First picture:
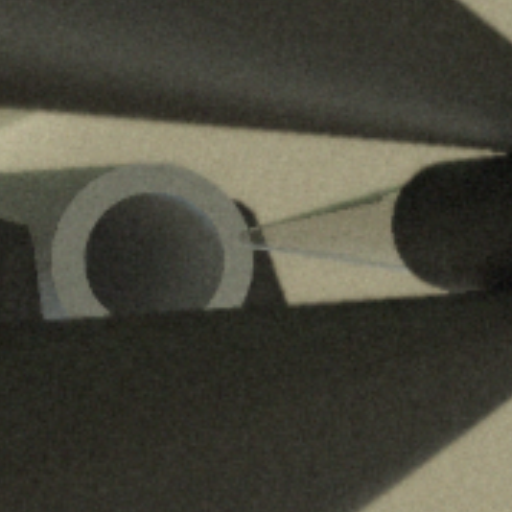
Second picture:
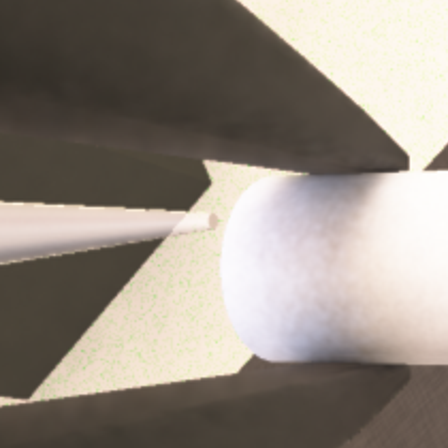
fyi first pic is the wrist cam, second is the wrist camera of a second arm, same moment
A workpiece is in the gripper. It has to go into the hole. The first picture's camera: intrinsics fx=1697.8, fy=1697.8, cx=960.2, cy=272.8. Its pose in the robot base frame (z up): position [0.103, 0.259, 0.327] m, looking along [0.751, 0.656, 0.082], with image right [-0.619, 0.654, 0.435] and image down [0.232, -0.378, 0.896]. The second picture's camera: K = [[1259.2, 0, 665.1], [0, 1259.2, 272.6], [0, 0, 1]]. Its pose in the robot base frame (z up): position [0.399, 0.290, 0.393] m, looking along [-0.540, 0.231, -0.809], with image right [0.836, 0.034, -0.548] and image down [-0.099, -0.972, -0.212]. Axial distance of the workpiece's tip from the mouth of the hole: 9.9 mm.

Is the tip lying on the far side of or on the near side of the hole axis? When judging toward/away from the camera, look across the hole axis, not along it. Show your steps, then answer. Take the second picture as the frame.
The second picture: tip at (213, 221), hole at (279, 268)
The first picture: tip at (247, 238), hole at (156, 260)
Let g be the gap along the axis, d the offset away from the second picture's camera, and s the offset downward in the second picture
s ≈ -5.4 mm
In the second picture it looks 7.3 mm out along the axis: 0.83 g - 0.56 d - 0.01 s = 7.3
In the first picture it looks -2.5 mm across the axis (down is positive): -0.99 d + 0.15 s = -2.5
Solving: g = 9.9 mm, d = 1.7 mm
Final answer: far side
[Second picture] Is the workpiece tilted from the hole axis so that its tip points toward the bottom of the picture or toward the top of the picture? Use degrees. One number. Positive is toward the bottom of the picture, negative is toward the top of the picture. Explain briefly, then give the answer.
Tip at (213, 221)
20 mm back along its center line: (75, 228)
If it were straight, that would be at (71, 223)
The difference has a component of 5.3 px toward the bottom of the picture
At about 8.38 px/mm, that's 5.3 / 8.38 = 0.6 mm
Its tail end leans asin(0.6 / 20) = 2° that way, so its tip points toward the top of the picture
Final answer: -2
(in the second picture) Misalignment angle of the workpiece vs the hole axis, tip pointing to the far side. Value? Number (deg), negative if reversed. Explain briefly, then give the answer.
Tip at (213, 221)
20 mm back along its center line: (75, 228)
If it were straight, that would be at (71, 223)
The difference has a component of 4.0 px to the far side
At about 6.25 px/mm, that's 4.0 / 6.25 = 0.6 mm
Its tail end leans asin(0.6 / 20) = 2° that way, so its tip points to the near side
Final answer: -2
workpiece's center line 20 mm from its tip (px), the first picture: (336, 232)
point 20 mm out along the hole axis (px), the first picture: (243, 262)
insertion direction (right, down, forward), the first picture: [-0.74, -0.02, 0.67]
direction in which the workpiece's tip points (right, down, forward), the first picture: [-0.71, 0.01, 0.70]
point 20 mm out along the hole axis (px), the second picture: (130, 268)
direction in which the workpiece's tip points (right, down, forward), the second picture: [0.94, -0.03, -0.33]
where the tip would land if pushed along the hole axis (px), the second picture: (288, 220)
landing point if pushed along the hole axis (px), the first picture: (205, 238)
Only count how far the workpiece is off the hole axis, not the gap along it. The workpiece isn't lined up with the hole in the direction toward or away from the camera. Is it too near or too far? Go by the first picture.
Too far
